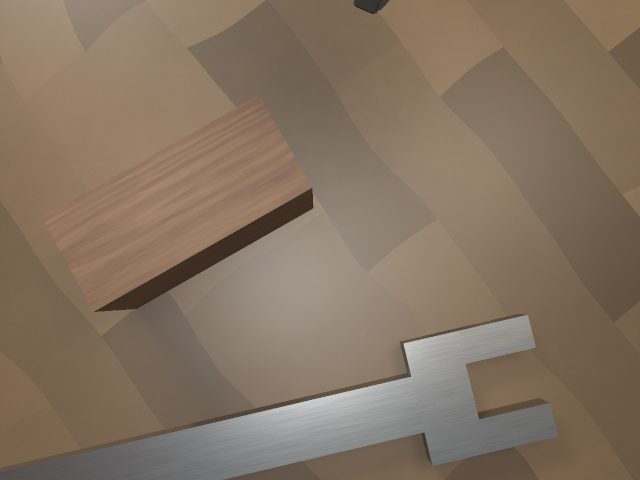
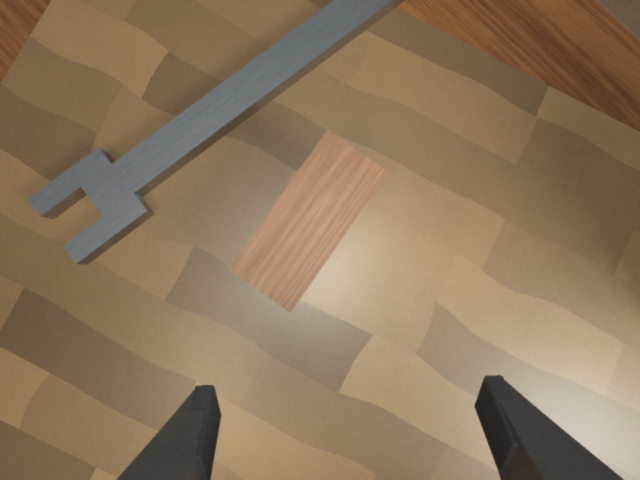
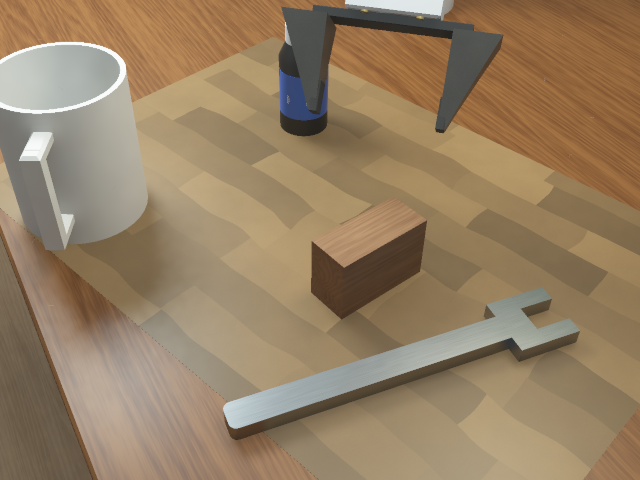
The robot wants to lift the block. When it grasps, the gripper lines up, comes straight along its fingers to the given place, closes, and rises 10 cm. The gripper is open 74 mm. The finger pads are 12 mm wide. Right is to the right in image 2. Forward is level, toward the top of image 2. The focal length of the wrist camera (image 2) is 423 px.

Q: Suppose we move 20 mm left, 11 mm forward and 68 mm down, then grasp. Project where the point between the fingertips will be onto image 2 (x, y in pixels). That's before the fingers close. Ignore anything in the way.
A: (290, 326)

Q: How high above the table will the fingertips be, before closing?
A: 15 mm

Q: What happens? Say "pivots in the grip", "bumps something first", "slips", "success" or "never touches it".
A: never touches it

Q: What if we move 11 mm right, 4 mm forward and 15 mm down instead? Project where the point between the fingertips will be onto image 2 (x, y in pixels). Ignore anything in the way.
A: (379, 370)

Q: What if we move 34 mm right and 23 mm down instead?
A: (443, 375)

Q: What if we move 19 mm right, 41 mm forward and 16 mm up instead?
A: (428, 245)

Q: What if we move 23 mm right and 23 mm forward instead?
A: (428, 312)

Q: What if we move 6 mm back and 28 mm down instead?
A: (342, 391)

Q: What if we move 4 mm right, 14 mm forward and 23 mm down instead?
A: (354, 334)

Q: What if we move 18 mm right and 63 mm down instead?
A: (378, 354)

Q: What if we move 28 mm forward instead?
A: (348, 294)
